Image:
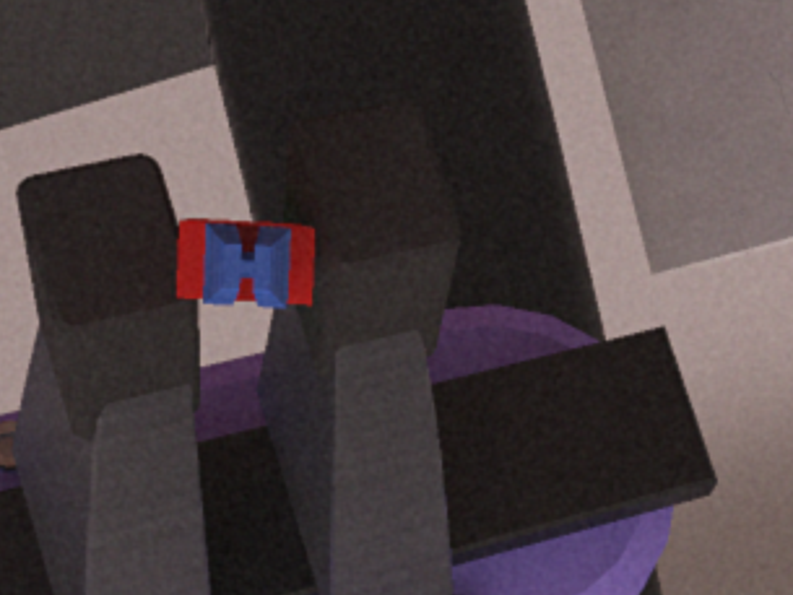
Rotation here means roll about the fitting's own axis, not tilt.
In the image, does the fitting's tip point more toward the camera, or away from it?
toward

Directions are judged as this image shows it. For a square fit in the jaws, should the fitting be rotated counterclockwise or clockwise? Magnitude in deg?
17° counterclockwise

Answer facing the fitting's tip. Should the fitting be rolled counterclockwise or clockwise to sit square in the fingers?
counterclockwise
